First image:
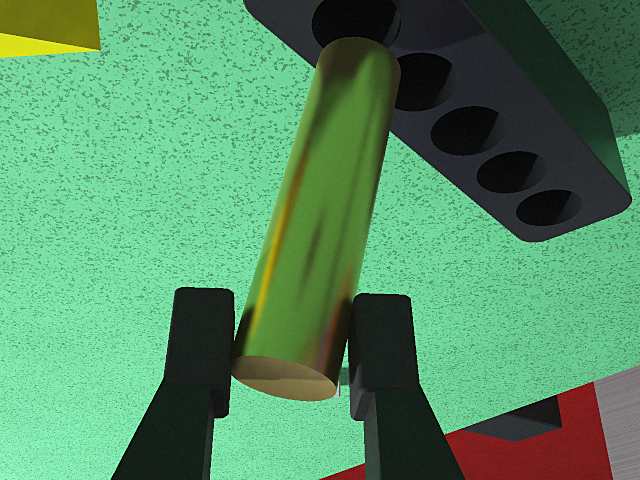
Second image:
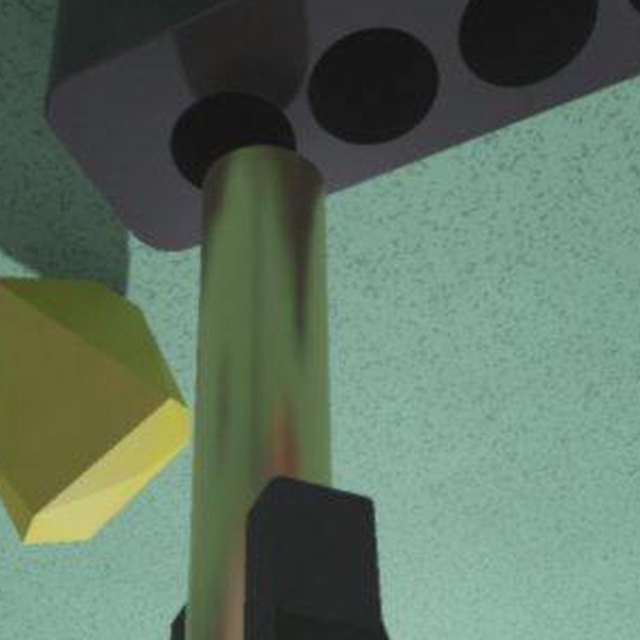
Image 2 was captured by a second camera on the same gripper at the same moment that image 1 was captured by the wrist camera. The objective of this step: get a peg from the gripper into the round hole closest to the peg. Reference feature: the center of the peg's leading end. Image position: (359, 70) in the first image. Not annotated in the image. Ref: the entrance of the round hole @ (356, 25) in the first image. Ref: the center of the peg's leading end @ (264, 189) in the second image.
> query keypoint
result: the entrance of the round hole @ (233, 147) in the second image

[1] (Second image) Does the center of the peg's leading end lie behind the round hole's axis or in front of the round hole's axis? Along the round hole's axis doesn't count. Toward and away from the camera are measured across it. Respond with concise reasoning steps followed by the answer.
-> The second image: tip at (264, 189), round hole at (233, 147)
The first image: tip at (359, 70), round hole at (356, 25)
Let g be the gap along the axis, d the offset away from the second image's camera, and s the offset to the right in the second image
s ≈ 4.0 mm
In the second image it looks 5.5 mm out along the axis: 0.61 g + 0.79 d - 0.02 s = 5.5
In the first image it looks 0.5 mm across the axis (right is positive): -0.96 d + 0.27 s = 0.5
Solving: g = 8.4 mm, d = 0.6 mm
=> Behind

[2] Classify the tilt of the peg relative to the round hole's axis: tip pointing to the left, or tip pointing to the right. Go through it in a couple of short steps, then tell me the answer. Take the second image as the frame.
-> Tip at (264, 189)
30 mm back along its center line: (263, 379)
If it were straight, that would be at (276, 355)
The difference has a component of 14.2 px to the left
At about 8.08 px/mm, that's 14.2 / 8.08 = 1.8 mm
Its tail end leans asin(1.8 / 30) = 3° that way, so its tip points to the right
=> Right

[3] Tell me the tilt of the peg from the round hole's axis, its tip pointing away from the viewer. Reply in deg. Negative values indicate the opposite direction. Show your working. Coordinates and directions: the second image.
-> Tip at (264, 189)
30 mm back along its center line: (263, 379)
If it were straight, that would be at (276, 355)
The difference has a component of 27.5 px away from the viewer
At about 5.18 px/mm, that's 27.5 / 5.18 = 5.3 mm
Its tail end leans asin(5.3 / 30) = 10° that way, so its tip points toward the viewer
=> -10
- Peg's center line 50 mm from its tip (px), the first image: (304, 286)
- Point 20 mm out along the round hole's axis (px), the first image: (357, 98)
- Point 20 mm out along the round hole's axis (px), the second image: (238, 246)
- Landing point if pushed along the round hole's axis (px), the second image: (261, 150)
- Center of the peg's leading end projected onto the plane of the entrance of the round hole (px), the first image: (358, 41)
